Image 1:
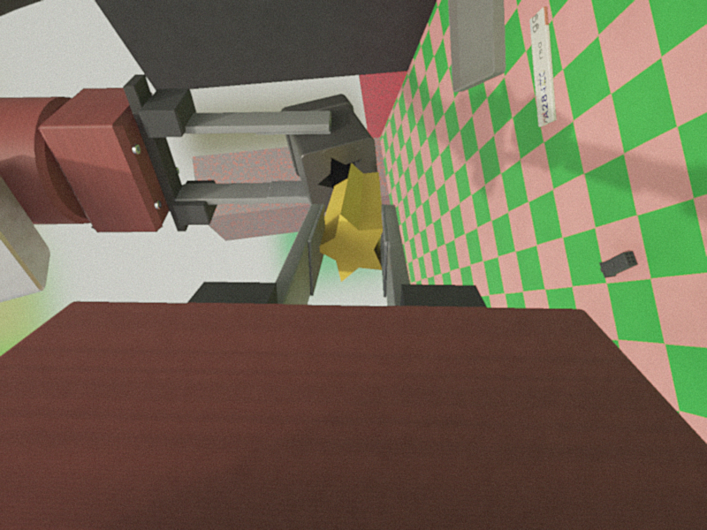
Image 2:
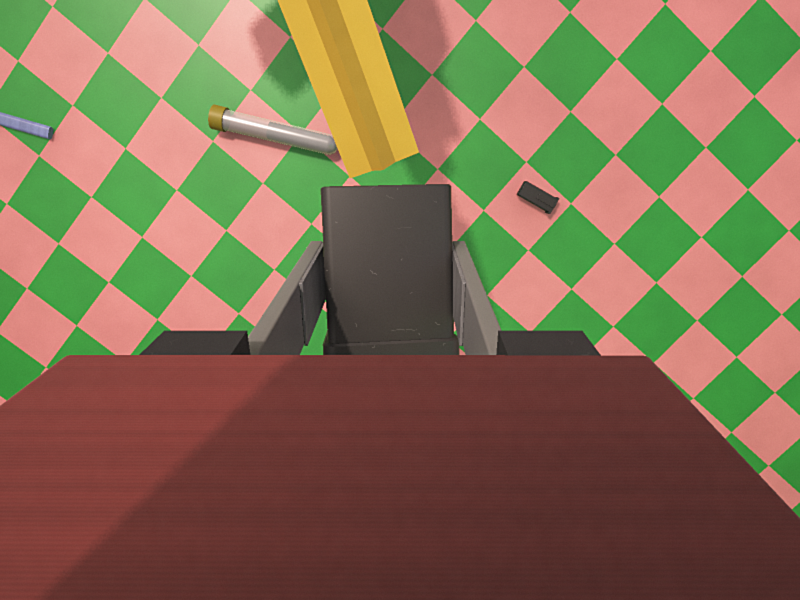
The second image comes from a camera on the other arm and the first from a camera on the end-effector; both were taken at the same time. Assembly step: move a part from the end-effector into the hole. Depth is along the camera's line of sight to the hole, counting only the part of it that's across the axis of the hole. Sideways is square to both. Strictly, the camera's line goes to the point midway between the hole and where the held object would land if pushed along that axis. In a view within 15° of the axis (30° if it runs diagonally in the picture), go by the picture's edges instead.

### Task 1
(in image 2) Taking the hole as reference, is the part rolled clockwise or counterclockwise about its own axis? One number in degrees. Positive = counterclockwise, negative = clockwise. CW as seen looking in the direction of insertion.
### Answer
-9.4
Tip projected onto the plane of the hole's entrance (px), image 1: (353, 177)
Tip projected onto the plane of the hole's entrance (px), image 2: (385, 194)
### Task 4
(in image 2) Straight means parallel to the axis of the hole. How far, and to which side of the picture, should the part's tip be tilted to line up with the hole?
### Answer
19.0° to the left
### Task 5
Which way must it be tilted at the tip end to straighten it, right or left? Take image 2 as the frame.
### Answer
left
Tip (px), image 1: (358, 186)
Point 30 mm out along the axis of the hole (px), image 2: (379, 92)
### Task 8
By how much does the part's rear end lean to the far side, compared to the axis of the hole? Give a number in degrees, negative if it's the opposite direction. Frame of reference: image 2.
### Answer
-16.9
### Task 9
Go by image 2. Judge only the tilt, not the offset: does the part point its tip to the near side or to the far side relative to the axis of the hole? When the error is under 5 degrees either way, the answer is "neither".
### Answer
Far side
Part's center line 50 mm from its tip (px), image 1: (356, 215)
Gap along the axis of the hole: 9.7 mm
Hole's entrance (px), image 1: (342, 178)
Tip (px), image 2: (384, 163)
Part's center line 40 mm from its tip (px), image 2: (335, 31)
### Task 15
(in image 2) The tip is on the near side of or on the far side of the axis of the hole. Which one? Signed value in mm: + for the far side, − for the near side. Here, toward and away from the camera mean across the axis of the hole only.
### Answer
5.8
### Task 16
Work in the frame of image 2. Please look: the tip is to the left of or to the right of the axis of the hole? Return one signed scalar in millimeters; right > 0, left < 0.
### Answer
0.7
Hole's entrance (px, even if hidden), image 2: (383, 192)
